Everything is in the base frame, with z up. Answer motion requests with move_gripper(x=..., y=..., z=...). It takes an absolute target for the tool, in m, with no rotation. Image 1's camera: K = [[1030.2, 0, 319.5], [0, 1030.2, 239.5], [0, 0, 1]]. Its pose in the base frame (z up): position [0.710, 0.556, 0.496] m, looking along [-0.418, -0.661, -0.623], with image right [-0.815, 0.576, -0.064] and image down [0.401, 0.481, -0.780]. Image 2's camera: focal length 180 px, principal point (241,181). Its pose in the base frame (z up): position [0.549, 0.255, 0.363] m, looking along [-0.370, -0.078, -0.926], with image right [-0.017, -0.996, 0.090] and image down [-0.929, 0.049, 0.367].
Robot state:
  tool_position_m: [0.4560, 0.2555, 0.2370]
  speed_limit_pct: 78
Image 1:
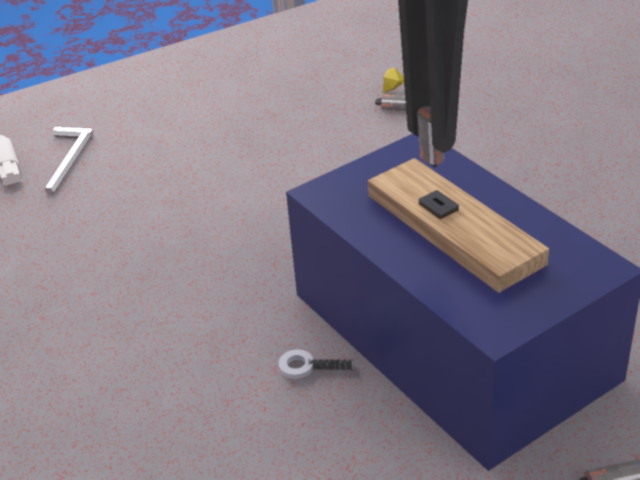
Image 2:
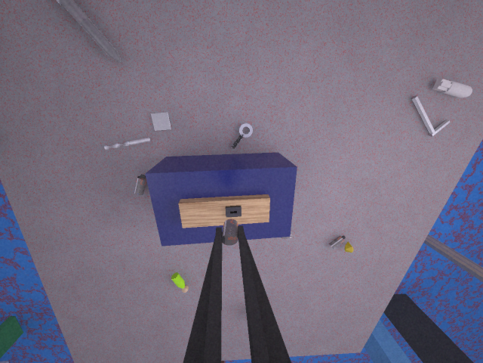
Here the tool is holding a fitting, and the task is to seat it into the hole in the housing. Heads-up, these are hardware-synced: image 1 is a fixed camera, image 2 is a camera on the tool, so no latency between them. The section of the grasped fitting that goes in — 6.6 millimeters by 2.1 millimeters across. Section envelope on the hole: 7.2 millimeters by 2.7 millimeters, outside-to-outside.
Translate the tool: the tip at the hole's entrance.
move_gripper(x=0.4491, y=0.2521, z=0.2106)

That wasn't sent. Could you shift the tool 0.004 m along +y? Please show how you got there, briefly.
Now at [0.4560, 0.2555, 0.2370]
Move by [0.0000, 0.0040, 0.0000]
x: 0.4560 + 0.0000 = 0.4560
y: 0.2555 + 0.0040 = 0.2595
z: 0.2370 + 0.0000 = 0.2370
Answer: move_gripper(x=0.4560, y=0.2595, z=0.2370)
